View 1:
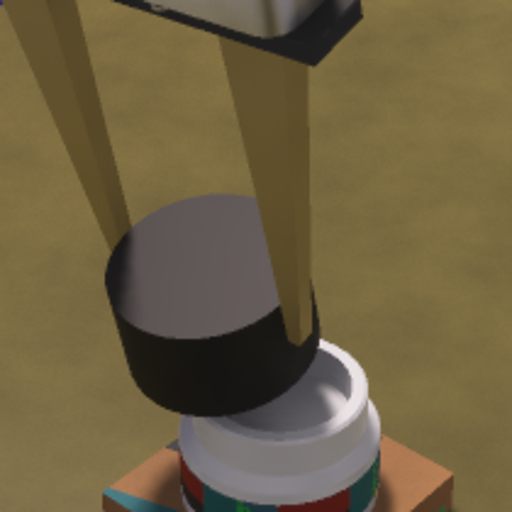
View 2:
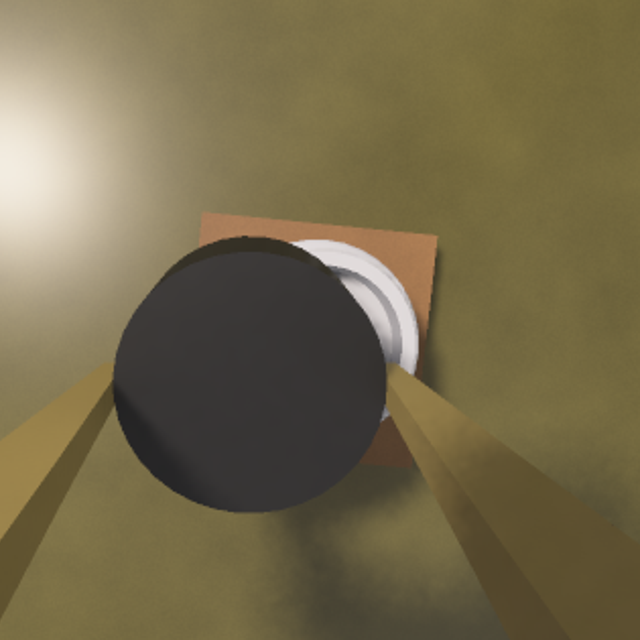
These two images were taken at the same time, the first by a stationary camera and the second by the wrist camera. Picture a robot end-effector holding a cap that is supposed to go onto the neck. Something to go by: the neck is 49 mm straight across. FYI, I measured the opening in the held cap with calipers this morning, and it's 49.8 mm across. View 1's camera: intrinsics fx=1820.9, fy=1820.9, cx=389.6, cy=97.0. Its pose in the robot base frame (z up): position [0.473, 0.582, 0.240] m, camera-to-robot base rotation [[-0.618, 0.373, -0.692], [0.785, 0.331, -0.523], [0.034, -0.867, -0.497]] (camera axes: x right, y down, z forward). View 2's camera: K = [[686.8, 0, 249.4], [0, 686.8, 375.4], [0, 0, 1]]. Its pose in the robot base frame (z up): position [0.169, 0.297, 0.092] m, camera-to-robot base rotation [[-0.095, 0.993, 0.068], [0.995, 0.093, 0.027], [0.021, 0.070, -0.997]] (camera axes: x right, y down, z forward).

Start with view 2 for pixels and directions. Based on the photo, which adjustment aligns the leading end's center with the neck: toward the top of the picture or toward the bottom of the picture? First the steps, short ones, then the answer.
Leading end at [249, 349], neck at [323, 345]
Gap along the axis ≈ 7.1 mm
Pushed straight on, it lands at [249, 349]
Its miss has a component of 3.8 px toward the bottom of the picture
Scale that way ≈ 3.96 px/mm
Offset = 3.8 / 3.96 = 1.0 mm
=> Up
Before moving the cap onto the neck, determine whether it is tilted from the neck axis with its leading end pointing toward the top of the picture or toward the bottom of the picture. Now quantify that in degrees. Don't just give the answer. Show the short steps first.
Leading end at [249, 349]
30 mm back along its center line: [249, 388]
If it were straight, that would be at [253, 354]
The difference has a component of 33.4 px toward the bottom of the picture
At about 5.0 px/mm, that's 33.4 / 5.0 = 6.7 mm
Its back end leans asin(6.7 / 30) = 13° that way, so its leading end points toward the top of the picture
=> 13 degrees up
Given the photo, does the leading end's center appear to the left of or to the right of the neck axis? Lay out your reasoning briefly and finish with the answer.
Leading end at [249, 349], neck at [323, 345]
Gap along the axis ≈ 7.1 mm
Pushed straight on, it lands at [249, 349]
Its miss has a component of 74.0 px left
Scale that way ≈ 3.95 px/mm
Offset = 74.0 / 3.95 = 18.7 mm
=> Left
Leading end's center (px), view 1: [224, 342]
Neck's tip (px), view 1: [280, 384]
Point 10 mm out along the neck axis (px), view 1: [280, 356]
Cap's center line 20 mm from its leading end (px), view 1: [212, 292]
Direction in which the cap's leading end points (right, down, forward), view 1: [0.10, 0.76, 0.64]
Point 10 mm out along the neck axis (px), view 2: [328, 346]
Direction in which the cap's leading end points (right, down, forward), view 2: [0.00, -0.29, 0.96]
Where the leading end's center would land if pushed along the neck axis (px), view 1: [224, 362]
